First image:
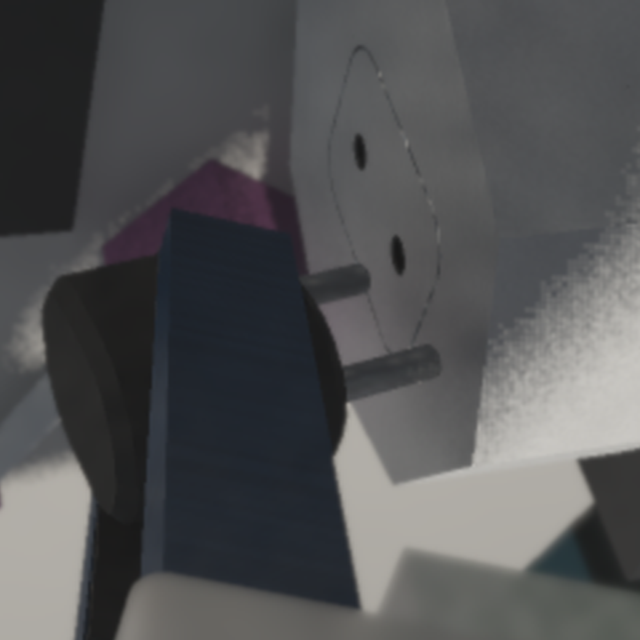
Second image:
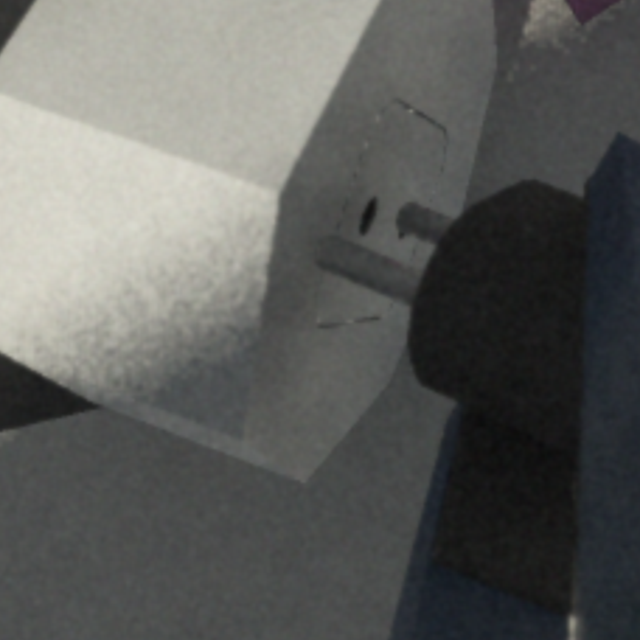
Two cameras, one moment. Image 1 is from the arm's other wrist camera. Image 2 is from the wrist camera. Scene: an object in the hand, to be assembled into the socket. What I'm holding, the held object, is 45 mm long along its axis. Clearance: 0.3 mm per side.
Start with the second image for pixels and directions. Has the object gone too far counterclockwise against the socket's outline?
Yes

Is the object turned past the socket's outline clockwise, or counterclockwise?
counterclockwise

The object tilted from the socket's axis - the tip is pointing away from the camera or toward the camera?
Away

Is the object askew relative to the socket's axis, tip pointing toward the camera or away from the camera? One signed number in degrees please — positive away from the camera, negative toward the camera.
9

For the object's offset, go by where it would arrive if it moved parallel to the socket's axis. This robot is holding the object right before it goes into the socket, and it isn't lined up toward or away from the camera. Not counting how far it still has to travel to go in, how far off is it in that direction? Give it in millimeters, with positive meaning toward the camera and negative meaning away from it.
+20 mm

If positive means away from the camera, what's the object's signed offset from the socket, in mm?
-20 mm

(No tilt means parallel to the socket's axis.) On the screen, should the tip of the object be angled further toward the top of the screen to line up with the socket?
No

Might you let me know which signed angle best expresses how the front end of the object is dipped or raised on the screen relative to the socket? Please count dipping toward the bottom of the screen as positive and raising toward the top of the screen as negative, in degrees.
-3°
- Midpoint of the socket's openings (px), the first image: (378, 202)
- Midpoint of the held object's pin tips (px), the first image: (398, 316)
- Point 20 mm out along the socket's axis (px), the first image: (245, 216)
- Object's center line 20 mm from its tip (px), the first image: (263, 351)
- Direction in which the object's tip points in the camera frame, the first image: [0.93, -0.16, 0.33]
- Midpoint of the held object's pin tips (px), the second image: (365, 231)
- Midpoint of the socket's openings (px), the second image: (388, 219)
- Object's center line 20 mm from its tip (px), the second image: (501, 287)
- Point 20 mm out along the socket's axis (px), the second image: (513, 263)
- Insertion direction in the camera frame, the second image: [-0.94, -0.33, 0.10]
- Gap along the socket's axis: 4 mm
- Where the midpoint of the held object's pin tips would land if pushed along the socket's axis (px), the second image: (339, 222)
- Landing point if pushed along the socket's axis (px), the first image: (423, 313)
